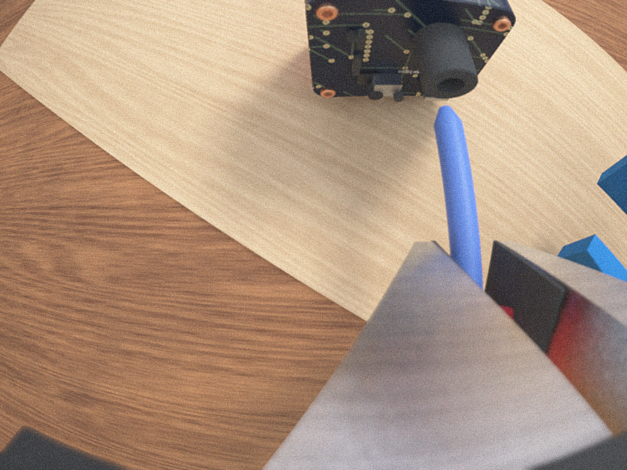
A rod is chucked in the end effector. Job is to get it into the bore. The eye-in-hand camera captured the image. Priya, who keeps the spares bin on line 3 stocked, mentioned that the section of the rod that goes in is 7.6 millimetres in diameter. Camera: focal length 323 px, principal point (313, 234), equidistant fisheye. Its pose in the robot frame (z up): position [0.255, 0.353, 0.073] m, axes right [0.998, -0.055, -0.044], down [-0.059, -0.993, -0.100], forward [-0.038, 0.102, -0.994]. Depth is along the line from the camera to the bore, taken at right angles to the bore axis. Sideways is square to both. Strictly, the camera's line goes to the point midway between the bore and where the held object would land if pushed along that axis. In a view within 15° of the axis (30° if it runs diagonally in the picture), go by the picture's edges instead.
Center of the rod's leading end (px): (444, 108)
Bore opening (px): (450, 85)
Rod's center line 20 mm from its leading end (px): (457, 182)
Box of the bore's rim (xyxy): [436, 78, 464, 92]
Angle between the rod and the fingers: 67.3°
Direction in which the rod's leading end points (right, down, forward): [-0.05, -0.99, 0.10]
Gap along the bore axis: 8 mm
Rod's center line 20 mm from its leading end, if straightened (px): (457, 182)
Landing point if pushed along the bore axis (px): (438, 81)
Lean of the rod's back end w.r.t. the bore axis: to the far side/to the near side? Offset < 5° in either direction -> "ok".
ok
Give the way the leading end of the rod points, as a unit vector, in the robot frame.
[0.00, 1.00, 0.00]
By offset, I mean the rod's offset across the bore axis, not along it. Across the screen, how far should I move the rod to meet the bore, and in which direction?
3 mm to the right
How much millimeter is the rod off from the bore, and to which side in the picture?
3 mm to the left
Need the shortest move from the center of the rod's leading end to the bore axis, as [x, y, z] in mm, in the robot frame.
[4.3, 0.0, -1.8]
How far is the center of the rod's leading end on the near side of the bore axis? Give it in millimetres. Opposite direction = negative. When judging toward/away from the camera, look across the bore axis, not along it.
3
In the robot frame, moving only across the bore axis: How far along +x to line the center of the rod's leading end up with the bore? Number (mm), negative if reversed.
4
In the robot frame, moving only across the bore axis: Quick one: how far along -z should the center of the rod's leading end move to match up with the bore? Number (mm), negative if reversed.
2
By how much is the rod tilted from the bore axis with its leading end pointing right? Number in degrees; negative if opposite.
0.0
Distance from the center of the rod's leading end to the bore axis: 5 mm
